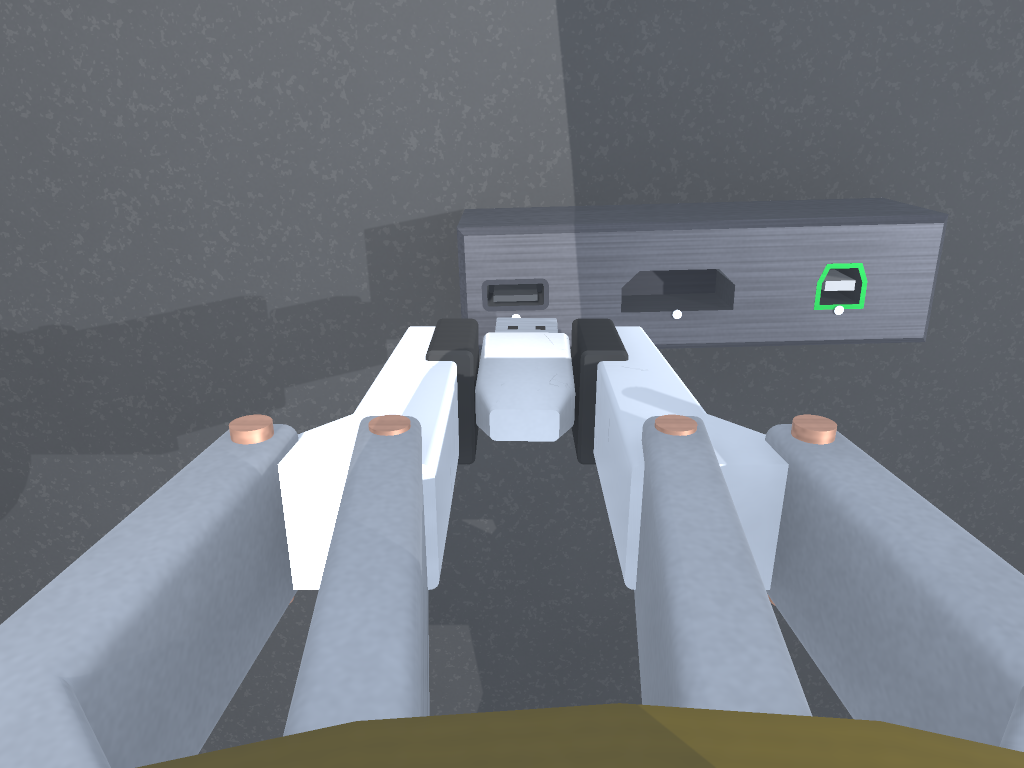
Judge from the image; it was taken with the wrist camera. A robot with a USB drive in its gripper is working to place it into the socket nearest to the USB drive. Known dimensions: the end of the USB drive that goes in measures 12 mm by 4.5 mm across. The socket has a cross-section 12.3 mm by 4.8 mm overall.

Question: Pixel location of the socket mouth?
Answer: (515, 295)
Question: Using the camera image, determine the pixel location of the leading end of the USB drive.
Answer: (526, 327)
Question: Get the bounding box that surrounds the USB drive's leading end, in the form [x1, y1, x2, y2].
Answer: [496, 317, 557, 338]
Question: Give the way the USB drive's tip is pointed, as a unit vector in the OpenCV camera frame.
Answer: [0.03, -0.44, 0.90]
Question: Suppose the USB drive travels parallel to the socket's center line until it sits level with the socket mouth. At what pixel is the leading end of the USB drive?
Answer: (525, 309)
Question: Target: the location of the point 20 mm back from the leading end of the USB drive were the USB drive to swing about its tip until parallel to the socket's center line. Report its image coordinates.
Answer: (528, 360)
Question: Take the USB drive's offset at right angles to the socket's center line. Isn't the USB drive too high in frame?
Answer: No
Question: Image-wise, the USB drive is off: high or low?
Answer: Low
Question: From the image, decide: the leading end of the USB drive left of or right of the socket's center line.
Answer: Right
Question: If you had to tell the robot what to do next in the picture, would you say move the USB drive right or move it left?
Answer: I'd say move it left.
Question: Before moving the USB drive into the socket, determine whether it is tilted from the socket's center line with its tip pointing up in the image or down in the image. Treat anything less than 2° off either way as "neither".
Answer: Up
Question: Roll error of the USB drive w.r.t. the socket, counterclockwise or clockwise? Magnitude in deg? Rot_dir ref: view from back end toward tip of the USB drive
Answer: 2° clockwise
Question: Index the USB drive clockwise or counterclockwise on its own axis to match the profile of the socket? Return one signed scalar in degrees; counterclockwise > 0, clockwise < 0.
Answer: 2
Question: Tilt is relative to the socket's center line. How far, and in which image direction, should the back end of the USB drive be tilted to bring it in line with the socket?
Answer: 2° to the right
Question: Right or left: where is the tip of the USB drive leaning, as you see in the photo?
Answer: right
